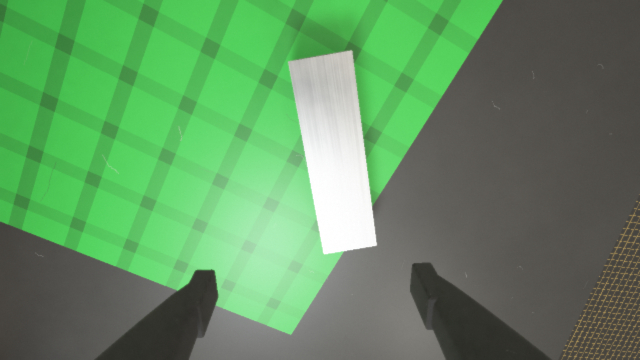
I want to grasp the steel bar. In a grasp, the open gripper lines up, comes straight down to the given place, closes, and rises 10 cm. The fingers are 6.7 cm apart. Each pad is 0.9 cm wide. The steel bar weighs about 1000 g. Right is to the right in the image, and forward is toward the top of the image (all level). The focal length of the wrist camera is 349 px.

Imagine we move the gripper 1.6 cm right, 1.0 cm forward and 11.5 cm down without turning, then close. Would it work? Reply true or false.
true

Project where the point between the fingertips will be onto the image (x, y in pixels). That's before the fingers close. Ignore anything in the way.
[336, 157]

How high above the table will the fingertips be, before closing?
1.8 cm

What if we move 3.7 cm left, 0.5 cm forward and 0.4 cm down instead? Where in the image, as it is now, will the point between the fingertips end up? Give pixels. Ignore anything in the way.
[209, 263]

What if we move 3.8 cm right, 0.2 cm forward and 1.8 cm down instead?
[410, 247]
